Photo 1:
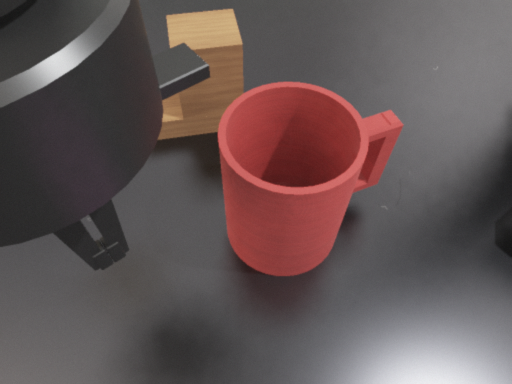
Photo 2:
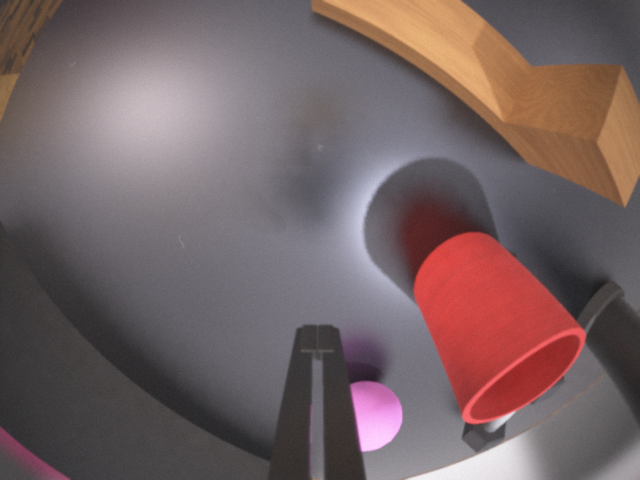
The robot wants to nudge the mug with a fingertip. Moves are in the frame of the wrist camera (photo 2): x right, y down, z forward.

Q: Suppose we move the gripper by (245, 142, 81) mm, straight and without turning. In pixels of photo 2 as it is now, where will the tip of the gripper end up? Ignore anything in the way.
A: (537, 399)

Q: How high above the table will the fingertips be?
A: 45 mm

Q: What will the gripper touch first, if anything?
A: The mug

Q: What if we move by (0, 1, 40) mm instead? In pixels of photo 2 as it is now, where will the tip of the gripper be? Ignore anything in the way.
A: (318, 308)

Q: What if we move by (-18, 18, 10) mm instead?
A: (279, 356)

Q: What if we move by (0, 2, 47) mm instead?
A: (318, 306)

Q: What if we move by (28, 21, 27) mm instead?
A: (371, 347)

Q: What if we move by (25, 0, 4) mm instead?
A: (375, 325)

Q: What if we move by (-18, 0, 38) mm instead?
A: (286, 306)

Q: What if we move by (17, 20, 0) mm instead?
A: (357, 370)

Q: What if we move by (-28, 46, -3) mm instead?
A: (257, 418)
